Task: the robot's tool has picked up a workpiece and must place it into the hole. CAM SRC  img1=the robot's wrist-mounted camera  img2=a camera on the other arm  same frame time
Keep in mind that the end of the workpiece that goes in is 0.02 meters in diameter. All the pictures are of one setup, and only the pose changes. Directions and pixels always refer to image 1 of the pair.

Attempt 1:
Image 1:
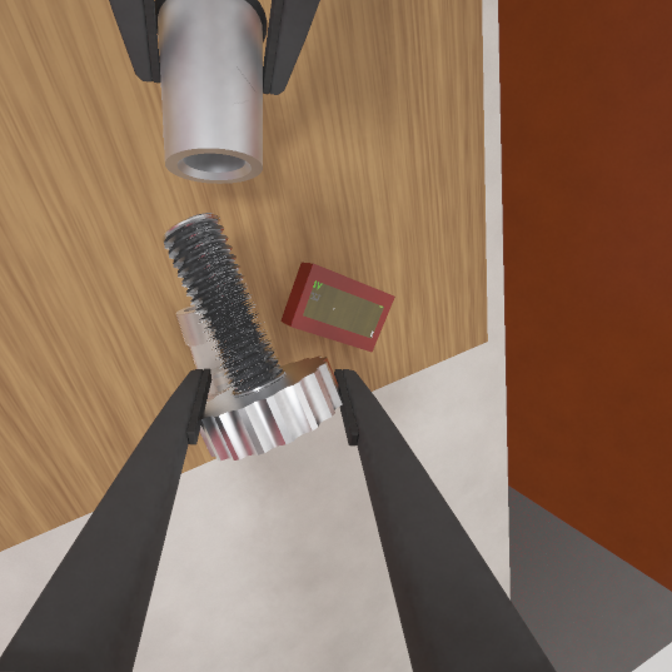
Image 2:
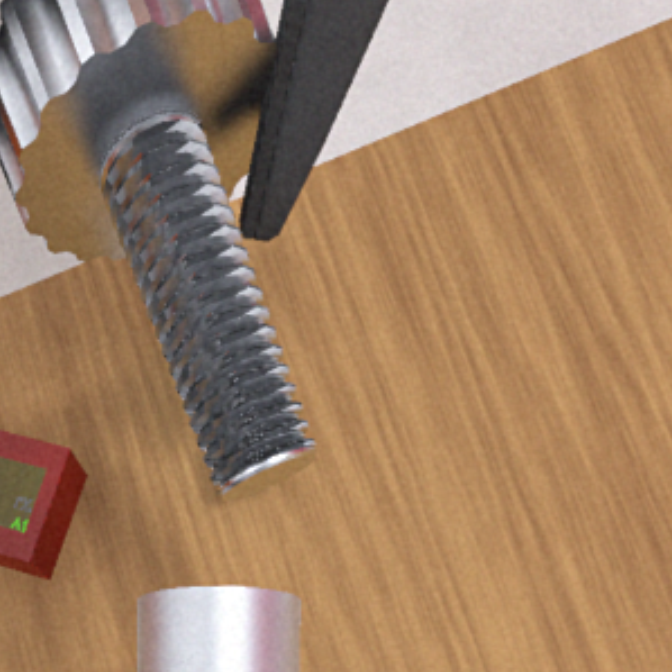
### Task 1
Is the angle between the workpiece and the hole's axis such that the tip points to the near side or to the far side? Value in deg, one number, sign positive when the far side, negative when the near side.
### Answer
7

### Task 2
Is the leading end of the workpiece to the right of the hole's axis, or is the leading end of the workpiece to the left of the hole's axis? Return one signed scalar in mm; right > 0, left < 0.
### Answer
-9

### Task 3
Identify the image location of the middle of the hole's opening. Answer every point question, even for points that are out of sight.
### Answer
x=214, y=168

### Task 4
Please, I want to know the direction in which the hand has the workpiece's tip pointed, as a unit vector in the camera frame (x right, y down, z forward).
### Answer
[-0.40, -0.91, -0.13]

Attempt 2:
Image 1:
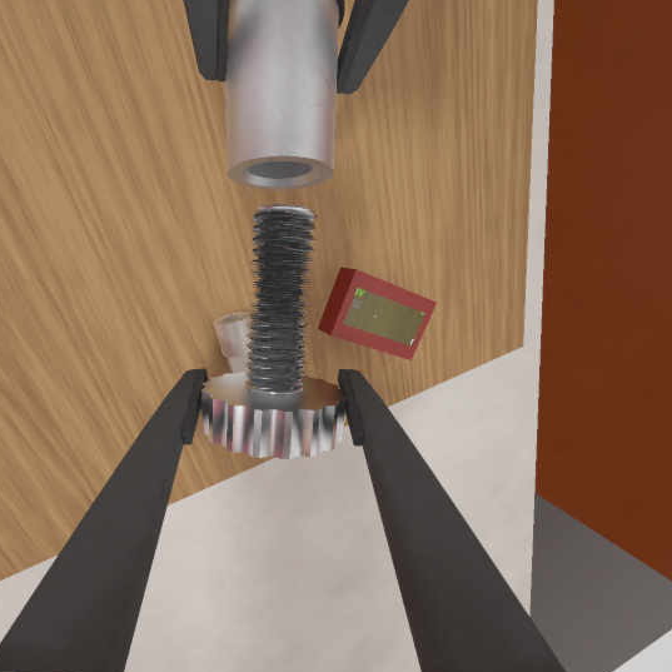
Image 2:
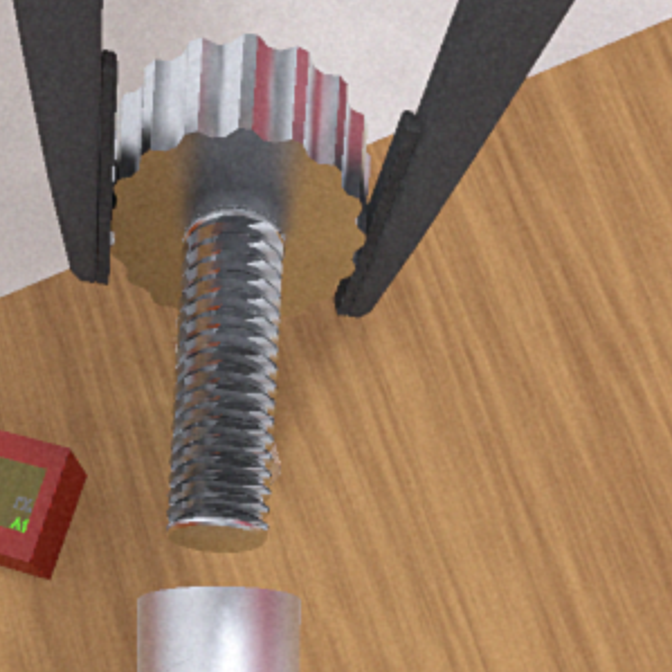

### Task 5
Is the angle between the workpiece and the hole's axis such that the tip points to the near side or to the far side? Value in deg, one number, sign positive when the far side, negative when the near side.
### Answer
0

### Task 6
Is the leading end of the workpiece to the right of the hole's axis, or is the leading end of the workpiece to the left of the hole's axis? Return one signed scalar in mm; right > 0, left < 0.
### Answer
1

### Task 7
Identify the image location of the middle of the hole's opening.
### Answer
x=280, y=175

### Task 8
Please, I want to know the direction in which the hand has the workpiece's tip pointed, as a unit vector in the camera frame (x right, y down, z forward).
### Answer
[0.05, -0.98, -0.22]

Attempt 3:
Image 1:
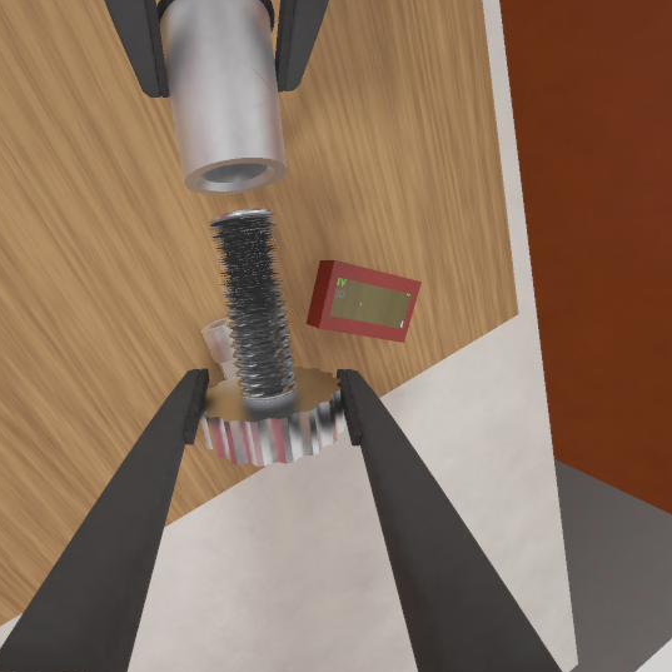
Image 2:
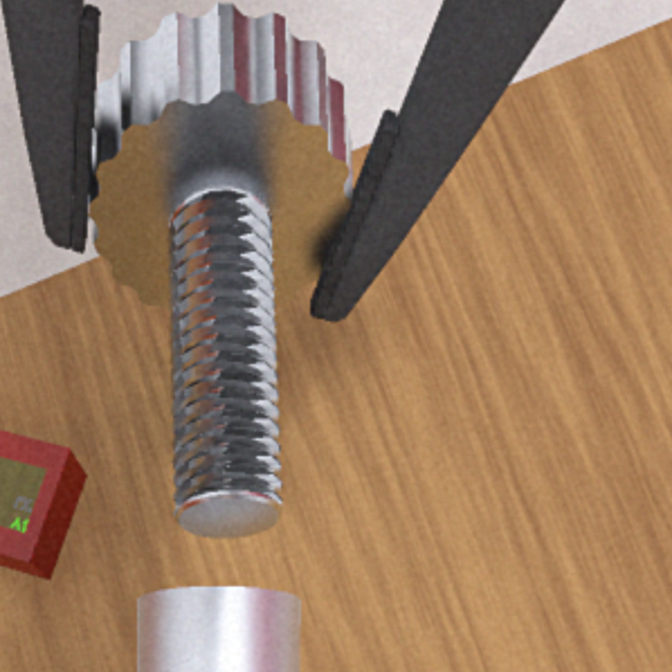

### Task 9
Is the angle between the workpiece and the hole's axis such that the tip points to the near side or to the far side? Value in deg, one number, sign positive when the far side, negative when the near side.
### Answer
-6

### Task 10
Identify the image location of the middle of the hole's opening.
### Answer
x=235, y=178

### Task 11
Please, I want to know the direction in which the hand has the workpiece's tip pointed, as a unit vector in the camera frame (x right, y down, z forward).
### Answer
[-0.15, -0.94, -0.29]

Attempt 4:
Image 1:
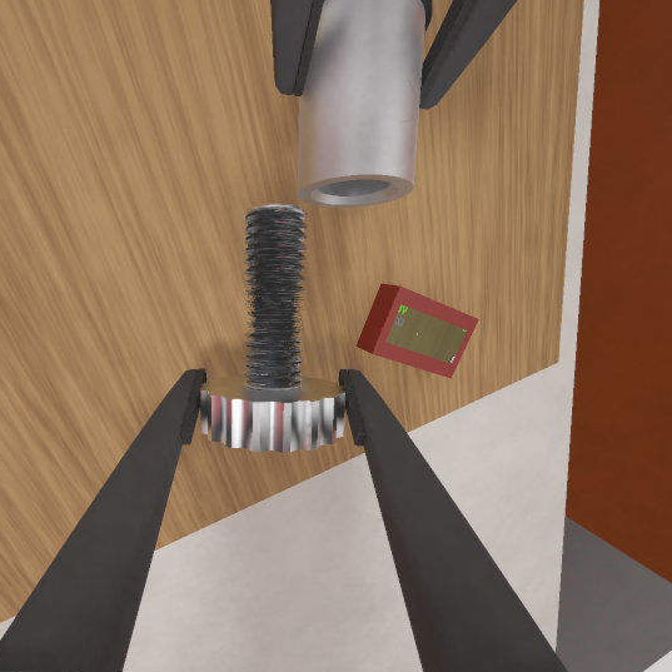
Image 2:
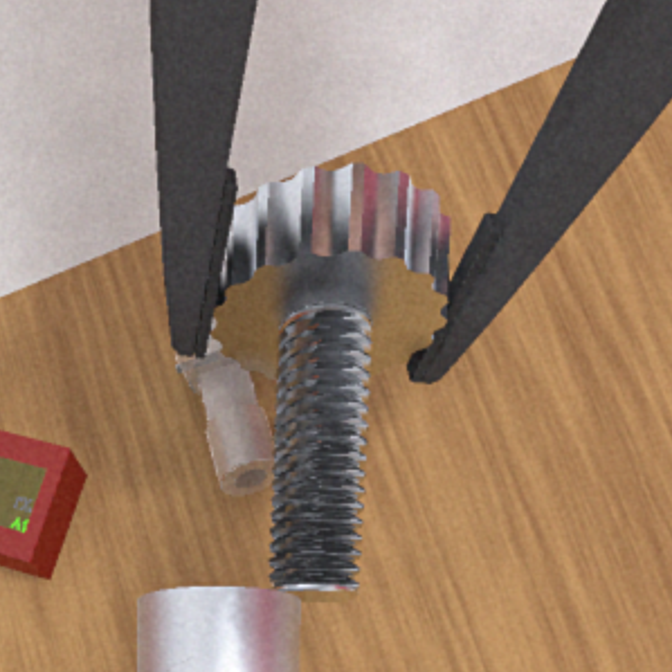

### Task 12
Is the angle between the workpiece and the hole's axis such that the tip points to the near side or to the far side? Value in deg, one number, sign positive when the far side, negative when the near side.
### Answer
3

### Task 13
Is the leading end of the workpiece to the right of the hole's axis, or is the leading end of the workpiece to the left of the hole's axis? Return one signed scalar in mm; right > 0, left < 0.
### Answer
-23

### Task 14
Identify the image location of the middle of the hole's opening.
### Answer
x=353, y=193

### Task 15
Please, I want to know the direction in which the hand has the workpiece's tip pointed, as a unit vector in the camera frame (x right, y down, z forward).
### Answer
[0.02, -0.99, -0.15]

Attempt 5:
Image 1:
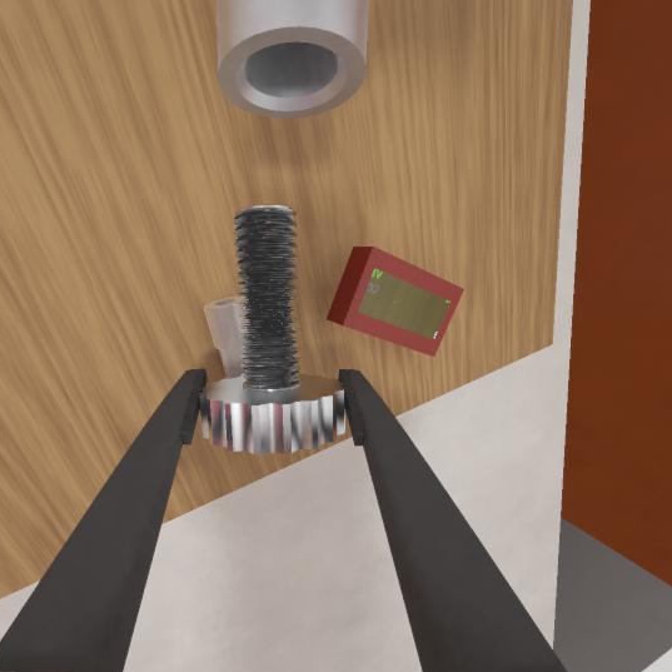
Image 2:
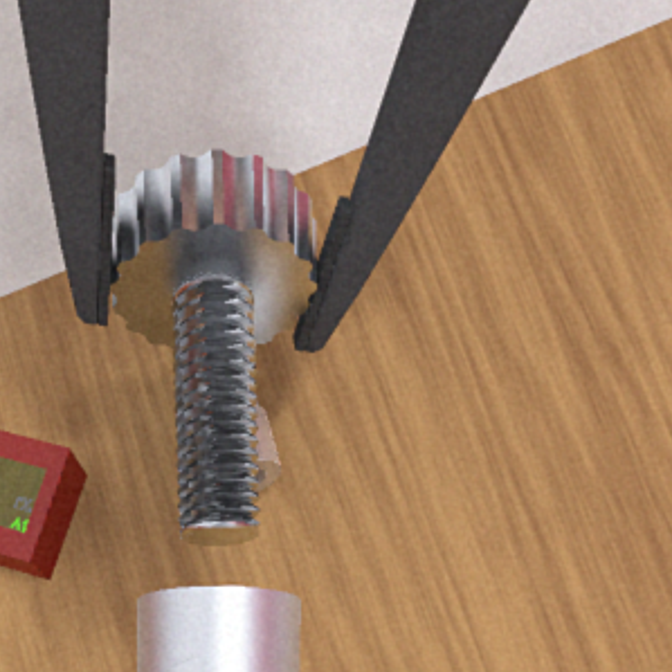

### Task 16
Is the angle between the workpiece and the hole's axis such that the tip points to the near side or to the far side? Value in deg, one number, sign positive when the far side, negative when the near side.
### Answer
1

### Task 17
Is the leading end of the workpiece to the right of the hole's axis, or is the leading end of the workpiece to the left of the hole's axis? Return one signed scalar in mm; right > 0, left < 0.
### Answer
-7

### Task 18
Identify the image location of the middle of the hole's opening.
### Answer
x=290, y=81

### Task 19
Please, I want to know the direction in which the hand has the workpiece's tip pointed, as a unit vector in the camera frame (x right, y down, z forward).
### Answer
[-0.04, -0.99, -0.16]

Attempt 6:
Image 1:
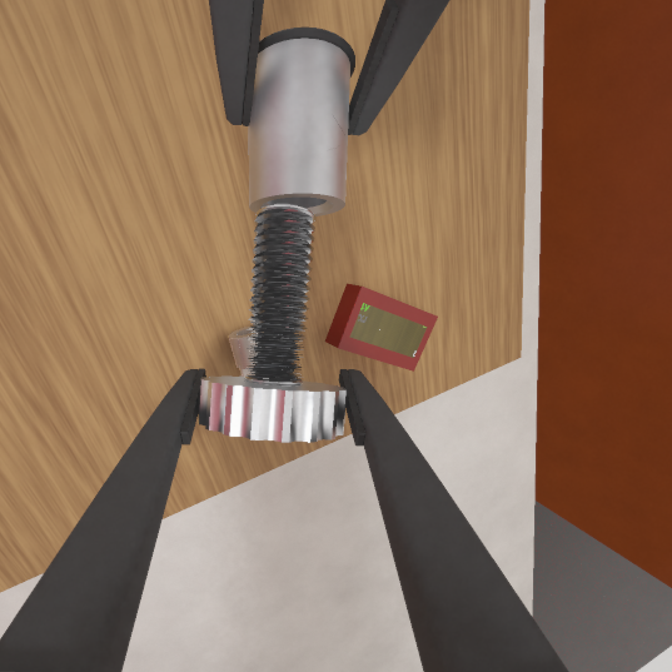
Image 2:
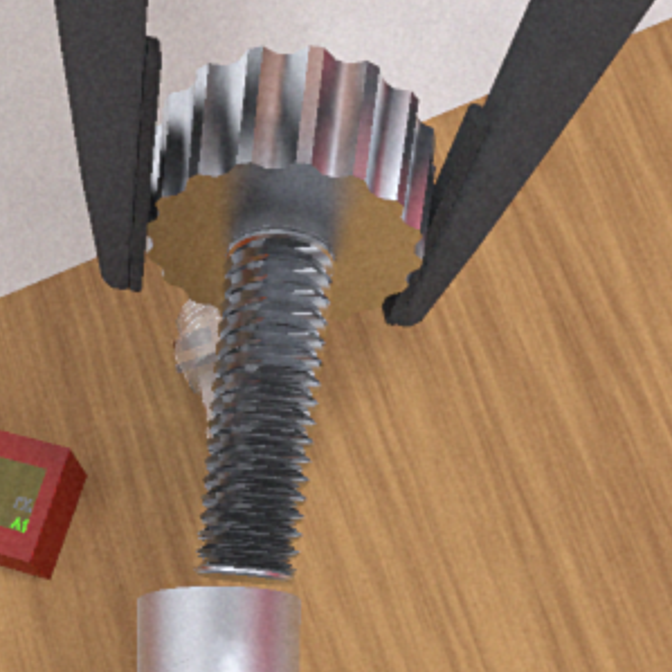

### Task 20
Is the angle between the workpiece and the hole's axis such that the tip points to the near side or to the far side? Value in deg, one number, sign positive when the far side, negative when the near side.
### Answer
9

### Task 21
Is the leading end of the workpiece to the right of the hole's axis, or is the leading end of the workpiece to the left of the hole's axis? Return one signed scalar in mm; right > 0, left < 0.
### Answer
-4

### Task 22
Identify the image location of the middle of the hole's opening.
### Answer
x=296, y=207

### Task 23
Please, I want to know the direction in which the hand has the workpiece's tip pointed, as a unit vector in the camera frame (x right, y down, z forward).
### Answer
[0.07, -1.00, -0.04]
